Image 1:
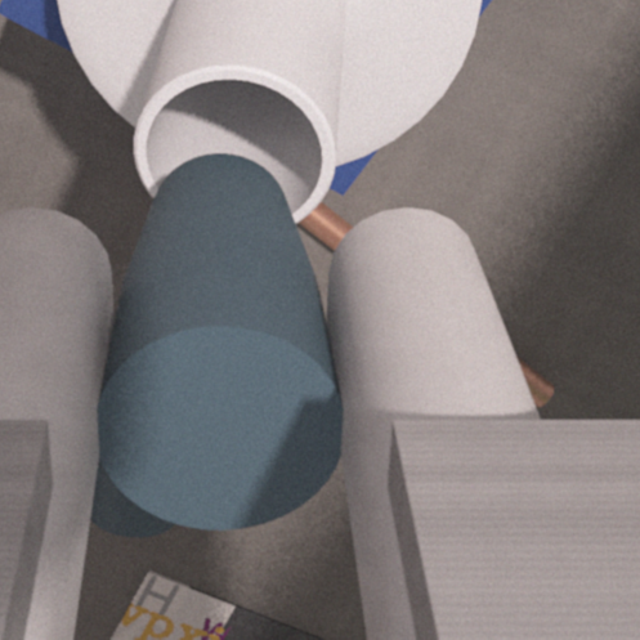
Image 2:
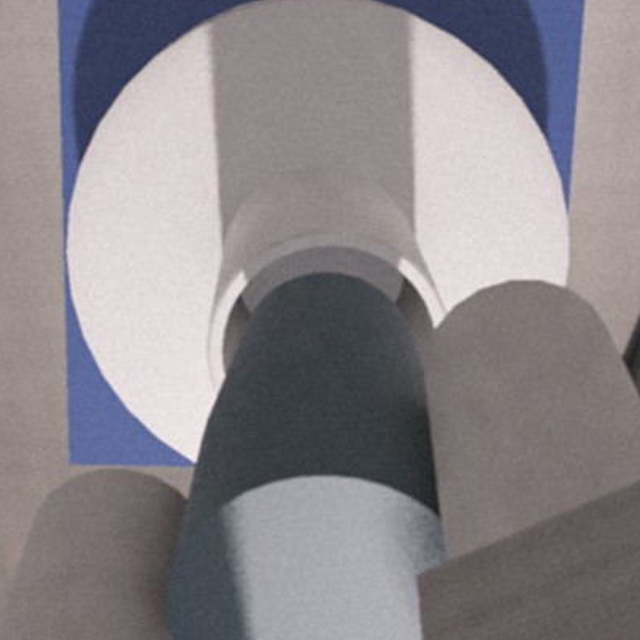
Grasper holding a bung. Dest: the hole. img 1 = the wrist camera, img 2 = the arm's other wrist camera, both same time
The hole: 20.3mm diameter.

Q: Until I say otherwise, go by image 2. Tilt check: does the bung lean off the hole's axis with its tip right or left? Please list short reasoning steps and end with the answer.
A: Tip at (326, 350)
30 mm back along its center line: (324, 532)
If it were straight, that would be at (338, 463)
The difference has a component of 13.6 px left
At about 14.26 px/mm, that's 13.6 / 14.26 = 1.0 mm
Its rear end leans asin(1.0 / 30) = 2° that way, so its tip points right
Answer: Right
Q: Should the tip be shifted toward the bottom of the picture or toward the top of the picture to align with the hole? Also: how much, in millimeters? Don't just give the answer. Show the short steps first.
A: Tip at (326, 350), hole at (329, 352)
Gap along the axis ≈ 8.3 mm
Pushed straight in, it lands at (324, 327)
Its miss has a component of 24.4 px toward the top of the picture
Scale that way ≈ 10.32 px/mm
Offset = 24.4 / 10.32 = 2.4 mm
Answer: Down, 2.4 mm
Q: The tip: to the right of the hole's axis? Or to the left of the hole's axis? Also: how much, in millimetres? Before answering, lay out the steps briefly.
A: Tip at (326, 350), hole at (329, 352)
Gap along the axis ≈ 8.3 mm
Pushed straight in, it lands at (324, 327)
Its miss has a component of 5.2 px left
Scale that way ≈ 10.65 px/mm
Offset = 5.2 / 10.65 = 0.5 mm
Answer: Left, 0.5 mm
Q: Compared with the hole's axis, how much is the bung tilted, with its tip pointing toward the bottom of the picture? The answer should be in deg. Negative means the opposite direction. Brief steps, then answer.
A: Tip at (326, 350)
30 mm back along its center line: (324, 532)
If it were straight, that would be at (338, 463)
The difference has a component of 71.9 px toward the bottom of the picture
At about 13.36 px/mm, that's 71.9 / 13.36 = 5.4 mm
Its rear end leans asin(5.4 / 30) = 10° that way, so its tip points toward the top of the picture
Answer: -10
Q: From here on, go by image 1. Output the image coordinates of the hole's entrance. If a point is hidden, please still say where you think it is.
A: (233, 157)
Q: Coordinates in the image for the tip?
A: (220, 215)
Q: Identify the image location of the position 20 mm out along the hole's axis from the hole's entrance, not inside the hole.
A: (213, 262)
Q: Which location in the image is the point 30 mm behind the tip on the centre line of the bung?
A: (220, 367)
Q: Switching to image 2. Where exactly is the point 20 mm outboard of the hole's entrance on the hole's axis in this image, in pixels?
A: (336, 416)
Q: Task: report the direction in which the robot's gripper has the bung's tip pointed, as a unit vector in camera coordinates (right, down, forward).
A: [0.00, -0.47, 0.88]
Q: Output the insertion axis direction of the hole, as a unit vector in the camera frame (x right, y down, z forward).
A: [-0.03, -0.31, 0.95]
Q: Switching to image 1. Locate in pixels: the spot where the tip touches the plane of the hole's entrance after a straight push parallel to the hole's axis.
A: (228, 174)
